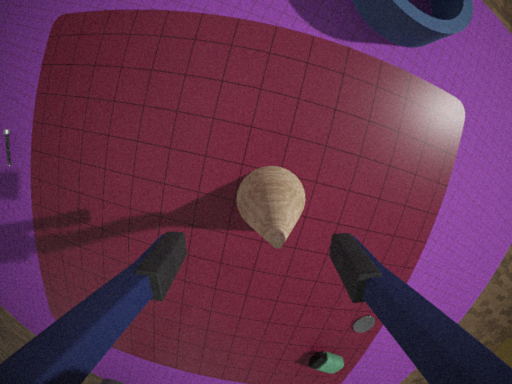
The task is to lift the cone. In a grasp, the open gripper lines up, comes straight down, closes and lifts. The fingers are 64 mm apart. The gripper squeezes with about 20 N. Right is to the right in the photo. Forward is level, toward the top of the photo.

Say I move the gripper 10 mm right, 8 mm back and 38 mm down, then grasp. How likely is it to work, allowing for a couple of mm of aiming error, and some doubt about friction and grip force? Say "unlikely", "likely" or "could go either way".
likely
